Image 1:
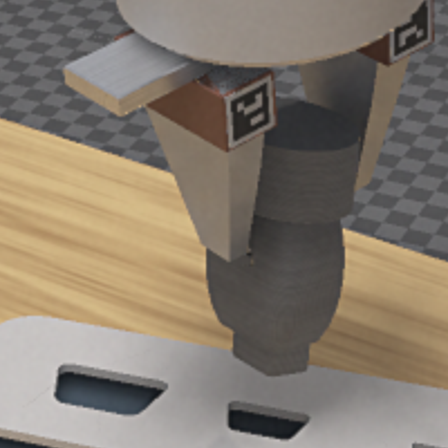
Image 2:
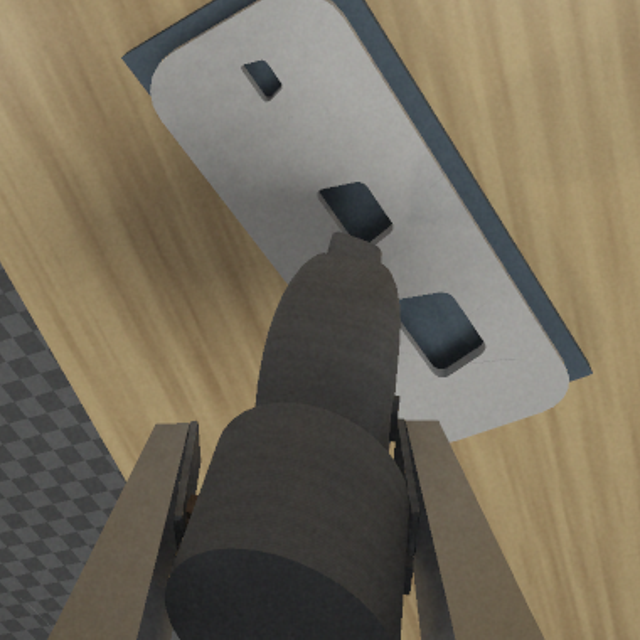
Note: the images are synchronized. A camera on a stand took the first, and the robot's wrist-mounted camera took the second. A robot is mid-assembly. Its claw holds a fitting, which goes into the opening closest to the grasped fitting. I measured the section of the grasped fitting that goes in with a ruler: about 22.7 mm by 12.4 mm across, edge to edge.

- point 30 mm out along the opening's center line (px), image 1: [266, 334]

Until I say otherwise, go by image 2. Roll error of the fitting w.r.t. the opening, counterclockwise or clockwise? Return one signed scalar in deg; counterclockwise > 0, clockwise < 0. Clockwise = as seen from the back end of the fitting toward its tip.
-33

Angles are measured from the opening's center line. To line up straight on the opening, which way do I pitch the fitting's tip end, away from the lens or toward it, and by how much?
Away from the lens, 4°
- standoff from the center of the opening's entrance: 20.9 mm

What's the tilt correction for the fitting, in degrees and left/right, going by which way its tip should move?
7° left

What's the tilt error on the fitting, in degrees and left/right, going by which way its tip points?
7° right
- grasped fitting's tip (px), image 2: [356, 267]
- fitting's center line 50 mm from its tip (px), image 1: [279, 197]

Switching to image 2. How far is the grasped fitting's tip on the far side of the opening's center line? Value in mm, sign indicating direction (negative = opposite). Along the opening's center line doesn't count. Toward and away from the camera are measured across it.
0.0
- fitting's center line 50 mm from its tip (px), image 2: [311, 479]
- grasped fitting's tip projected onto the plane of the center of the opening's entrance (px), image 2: [358, 215]
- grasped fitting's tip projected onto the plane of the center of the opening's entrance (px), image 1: [264, 421]
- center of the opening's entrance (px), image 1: [264, 421]
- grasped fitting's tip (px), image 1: [265, 360]
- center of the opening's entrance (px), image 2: [358, 214]
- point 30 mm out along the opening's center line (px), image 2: [354, 295]

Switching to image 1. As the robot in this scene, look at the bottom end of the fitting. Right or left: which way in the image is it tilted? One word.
left
